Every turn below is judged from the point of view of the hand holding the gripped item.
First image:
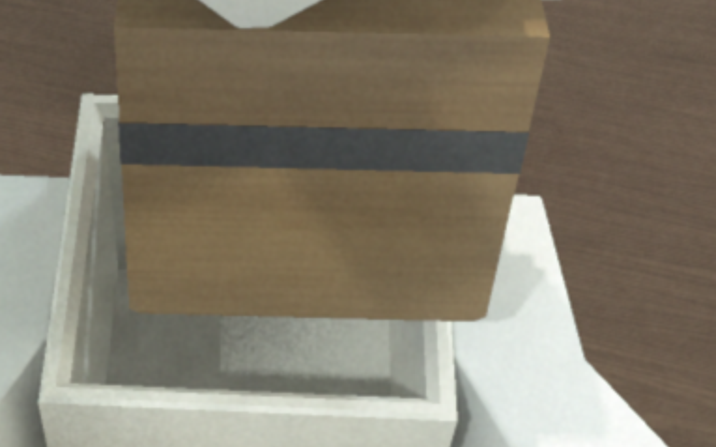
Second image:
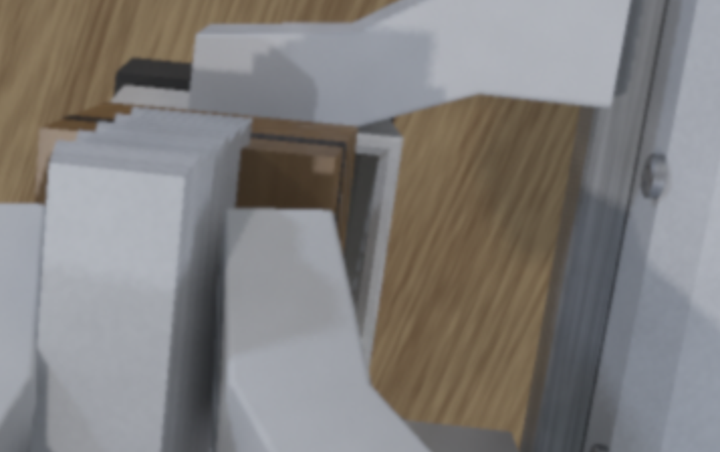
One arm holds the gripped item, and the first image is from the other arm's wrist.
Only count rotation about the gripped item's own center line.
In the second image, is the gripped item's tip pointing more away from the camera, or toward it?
away
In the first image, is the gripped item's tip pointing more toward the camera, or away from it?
away
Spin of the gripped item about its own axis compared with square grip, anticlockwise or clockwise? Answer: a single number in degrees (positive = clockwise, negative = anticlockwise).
3
